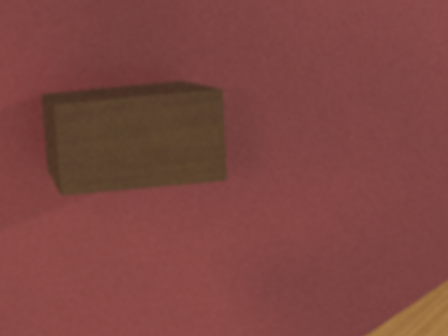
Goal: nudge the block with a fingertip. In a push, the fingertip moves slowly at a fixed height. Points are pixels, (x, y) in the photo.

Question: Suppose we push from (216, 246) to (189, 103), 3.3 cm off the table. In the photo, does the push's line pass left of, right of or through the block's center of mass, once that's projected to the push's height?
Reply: Right of it

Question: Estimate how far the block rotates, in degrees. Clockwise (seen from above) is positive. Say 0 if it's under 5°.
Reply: -47
